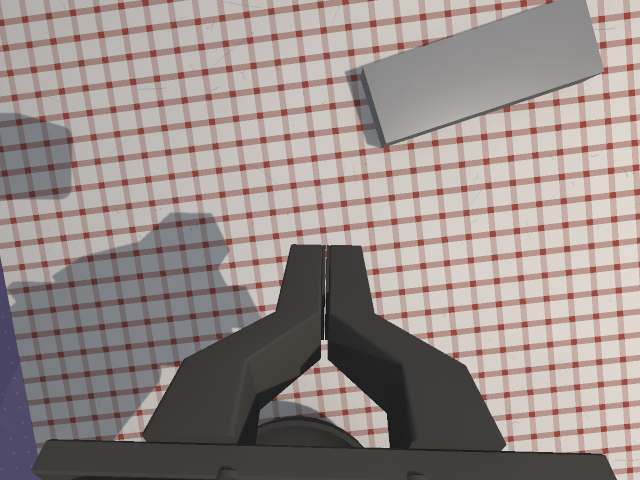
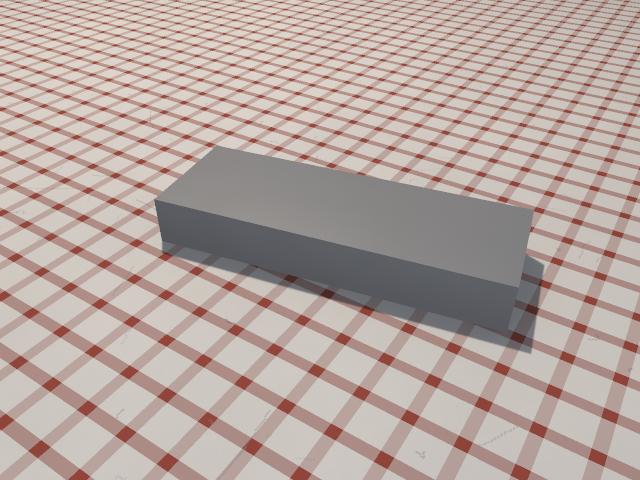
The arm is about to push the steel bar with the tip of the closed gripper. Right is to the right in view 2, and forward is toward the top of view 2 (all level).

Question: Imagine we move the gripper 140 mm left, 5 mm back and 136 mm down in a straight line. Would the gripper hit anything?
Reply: Yes.
